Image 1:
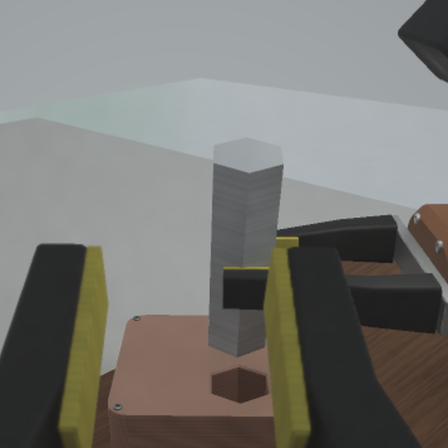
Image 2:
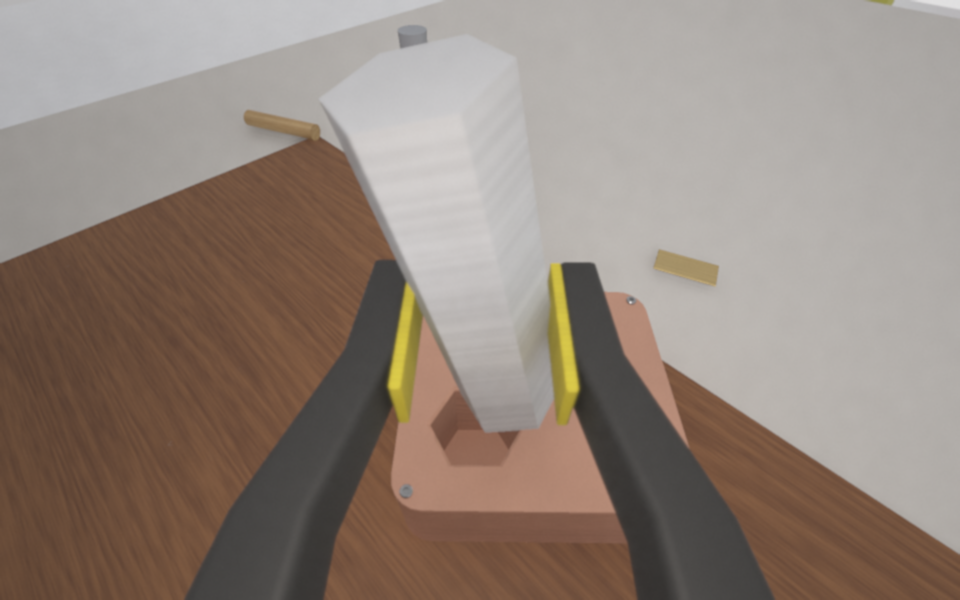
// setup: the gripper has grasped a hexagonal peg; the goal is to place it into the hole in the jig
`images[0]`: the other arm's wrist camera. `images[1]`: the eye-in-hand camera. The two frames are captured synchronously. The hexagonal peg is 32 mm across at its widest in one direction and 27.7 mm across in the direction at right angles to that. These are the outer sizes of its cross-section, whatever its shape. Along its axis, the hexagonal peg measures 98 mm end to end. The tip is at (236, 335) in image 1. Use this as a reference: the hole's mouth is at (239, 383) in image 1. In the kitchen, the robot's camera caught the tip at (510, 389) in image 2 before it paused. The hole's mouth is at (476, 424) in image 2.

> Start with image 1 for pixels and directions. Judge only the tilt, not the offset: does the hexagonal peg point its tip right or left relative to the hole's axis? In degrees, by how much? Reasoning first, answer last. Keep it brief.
Tip at (236, 335)
50 mm back along its center line: (241, 252)
If it were straight, that would be at (238, 241)
The difference has a component of 3.7 px right
At about 2.2 px/mm, that's 3.7 / 2.2 = 1.7 mm
Its top leans asin(1.7 / 50) = 2° that way, so its tip points left
So: left, 2°
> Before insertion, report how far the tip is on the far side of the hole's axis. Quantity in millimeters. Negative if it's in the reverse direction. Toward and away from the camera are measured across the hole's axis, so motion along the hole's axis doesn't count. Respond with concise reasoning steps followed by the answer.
Image 1: tip at (236, 335), hole at (239, 383)
Image 2: tip at (510, 389), hole at (476, 424)
Let g be the gap along the axis, d the offset away from image 1's camera, and s the offset to the right in image 1
s ≈ -2.2 mm
In image 1 it looks 23.3 mm out along the axis: 0.83 g + 0.56 d = 23.3
In image 2 it looks 10.8 mm across the axis (right is positive): 1.0 d - 0.07 s = 10.8
Solving: g = 20.9 mm, d = 10.6 mm
So: +10.6
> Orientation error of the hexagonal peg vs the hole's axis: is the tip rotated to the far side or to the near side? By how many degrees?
far side, 12°
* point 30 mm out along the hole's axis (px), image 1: (240, 330)
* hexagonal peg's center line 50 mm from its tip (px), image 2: (477, 284)
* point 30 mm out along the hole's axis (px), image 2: (475, 377)
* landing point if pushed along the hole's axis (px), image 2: (507, 420)
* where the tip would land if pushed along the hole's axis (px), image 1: (235, 371)
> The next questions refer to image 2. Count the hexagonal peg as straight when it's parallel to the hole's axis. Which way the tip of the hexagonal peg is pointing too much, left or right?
It points too much to the right.
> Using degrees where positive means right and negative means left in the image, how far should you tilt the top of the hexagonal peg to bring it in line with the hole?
12°
